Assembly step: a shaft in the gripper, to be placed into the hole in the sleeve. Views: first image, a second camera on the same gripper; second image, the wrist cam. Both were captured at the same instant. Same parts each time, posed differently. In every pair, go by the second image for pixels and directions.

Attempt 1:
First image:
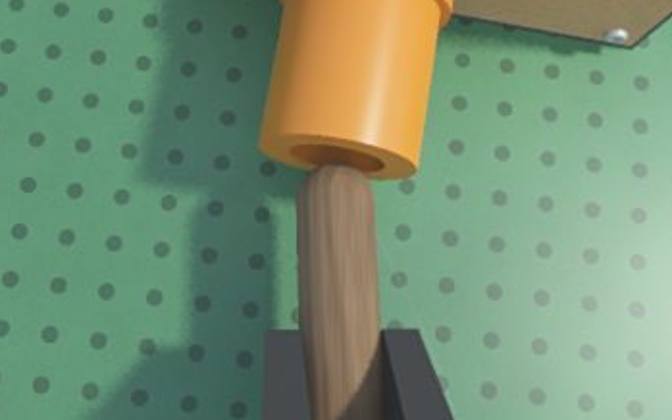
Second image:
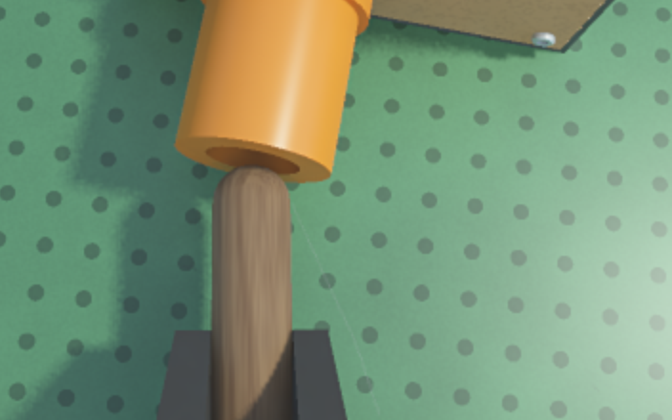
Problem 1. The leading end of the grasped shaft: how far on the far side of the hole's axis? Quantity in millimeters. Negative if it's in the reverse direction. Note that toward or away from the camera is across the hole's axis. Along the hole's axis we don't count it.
2.9
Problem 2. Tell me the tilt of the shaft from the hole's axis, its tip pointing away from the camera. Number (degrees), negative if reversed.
1.1
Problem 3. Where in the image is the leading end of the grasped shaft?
[251, 166]

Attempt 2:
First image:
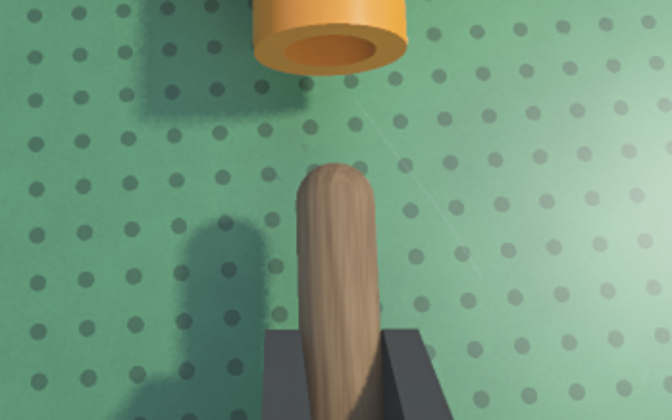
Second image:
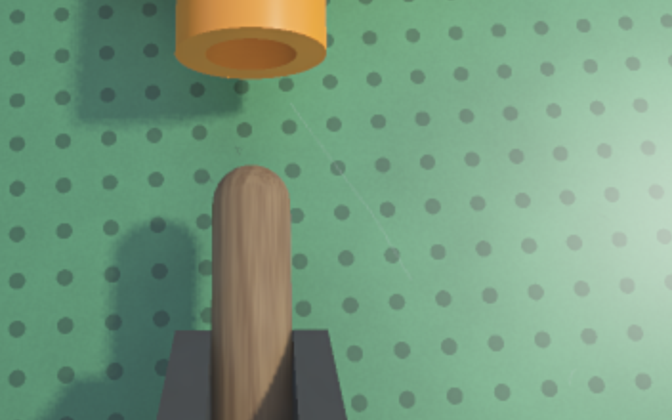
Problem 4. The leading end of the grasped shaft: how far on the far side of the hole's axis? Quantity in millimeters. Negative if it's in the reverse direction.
0.0
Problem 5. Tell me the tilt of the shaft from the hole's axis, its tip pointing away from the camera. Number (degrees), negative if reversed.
0.0
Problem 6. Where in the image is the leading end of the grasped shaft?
[251, 166]
